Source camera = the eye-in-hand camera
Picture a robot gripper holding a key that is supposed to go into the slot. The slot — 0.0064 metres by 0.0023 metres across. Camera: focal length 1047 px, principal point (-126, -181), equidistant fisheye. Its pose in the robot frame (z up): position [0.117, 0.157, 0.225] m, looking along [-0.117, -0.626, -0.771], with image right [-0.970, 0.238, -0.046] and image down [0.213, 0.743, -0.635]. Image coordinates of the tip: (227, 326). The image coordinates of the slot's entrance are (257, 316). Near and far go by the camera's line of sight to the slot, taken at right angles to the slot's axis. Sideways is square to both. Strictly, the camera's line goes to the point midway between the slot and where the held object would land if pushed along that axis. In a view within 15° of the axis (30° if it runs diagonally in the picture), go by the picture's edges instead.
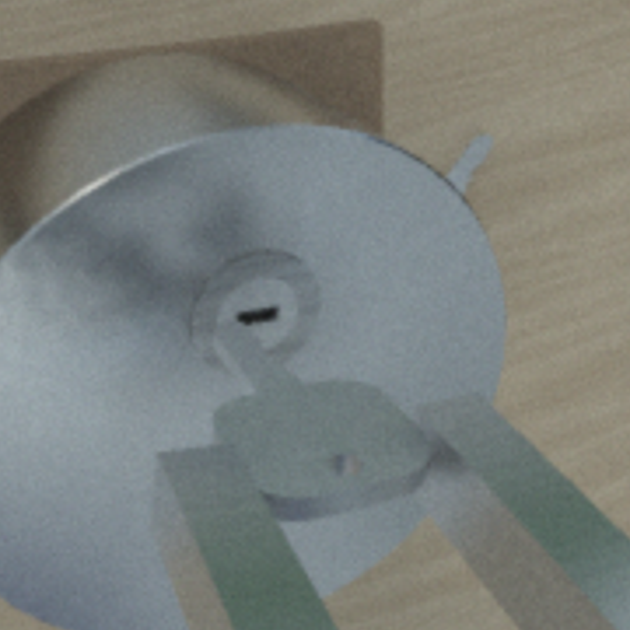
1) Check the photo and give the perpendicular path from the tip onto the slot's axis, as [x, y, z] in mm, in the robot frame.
[-6.1, 3.4, -1.8]
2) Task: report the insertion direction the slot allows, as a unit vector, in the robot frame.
[-0.12, -0.61, -0.78]
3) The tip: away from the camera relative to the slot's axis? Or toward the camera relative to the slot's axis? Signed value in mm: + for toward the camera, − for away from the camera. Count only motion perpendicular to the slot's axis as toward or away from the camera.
6
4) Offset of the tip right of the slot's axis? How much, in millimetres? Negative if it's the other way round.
-4
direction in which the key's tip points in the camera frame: [-0.03, 0.00, 1.00]
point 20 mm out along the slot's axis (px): (309, 381)
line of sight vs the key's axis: 35 deg
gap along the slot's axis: 7 mm
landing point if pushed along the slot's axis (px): (213, 306)
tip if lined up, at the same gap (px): (273, 336)
